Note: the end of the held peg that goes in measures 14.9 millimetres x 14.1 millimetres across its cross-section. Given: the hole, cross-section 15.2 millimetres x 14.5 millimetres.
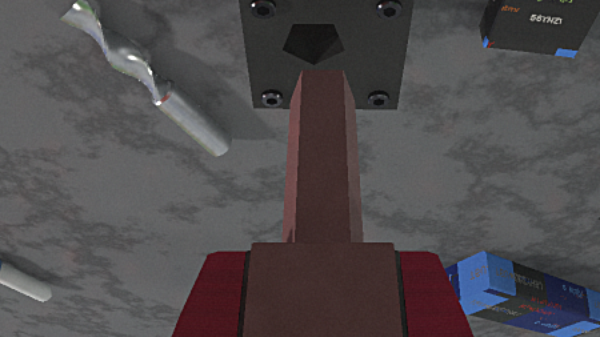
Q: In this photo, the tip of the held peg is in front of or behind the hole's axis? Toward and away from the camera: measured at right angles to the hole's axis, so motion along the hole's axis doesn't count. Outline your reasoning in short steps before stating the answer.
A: Tip at (322, 91), hole at (313, 43)
Gap along the axis ≈ 13.1 mm
Pushed straight in, it lands at (323, 49)
Its miss has a component of 6.4 px away from the viewer
Scale that way ≈ 2.84 px/mm
Offset = 6.4 / 2.84 = 2.3 mm
Answer: behind
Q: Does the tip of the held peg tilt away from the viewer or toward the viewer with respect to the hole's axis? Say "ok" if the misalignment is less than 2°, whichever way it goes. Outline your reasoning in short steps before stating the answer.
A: If it were straight, the held peg would be seen about 51° from end-on
It's seen about 36° from end-on
Its rear end leans 51 - 36 = 15° toward the viewer, so its tip points away from the viewer
Answer: away
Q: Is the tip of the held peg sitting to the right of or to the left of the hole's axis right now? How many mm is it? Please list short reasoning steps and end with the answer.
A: Tip at (322, 91), hole at (313, 43)
Gap along the axis ≈ 13.1 mm
Pushed straight in, it lands at (323, 49)
Its miss has a component of 9.7 px to the right
Scale that way ≈ 4.16 px/mm
Offset = 9.7 / 4.16 = 2.3 mm
Answer: 2.3 mm right
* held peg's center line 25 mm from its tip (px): (322, 165)
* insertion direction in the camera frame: [0.01, -0.85, 0.53]
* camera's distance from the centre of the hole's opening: 15.0 cm
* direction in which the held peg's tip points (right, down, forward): [0.00, -0.69, 0.73]
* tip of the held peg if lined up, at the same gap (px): (312, 84)
